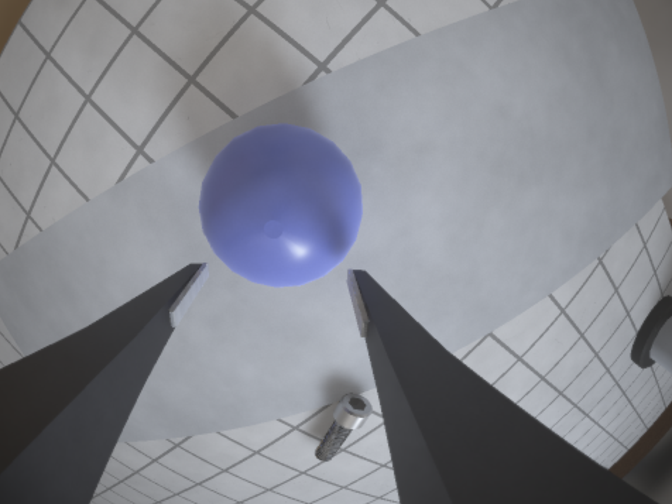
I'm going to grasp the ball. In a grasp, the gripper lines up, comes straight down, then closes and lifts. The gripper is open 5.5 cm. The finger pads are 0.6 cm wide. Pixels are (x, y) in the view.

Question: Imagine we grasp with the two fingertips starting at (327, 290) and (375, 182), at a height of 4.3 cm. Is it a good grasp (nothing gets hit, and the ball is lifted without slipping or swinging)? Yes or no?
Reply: No
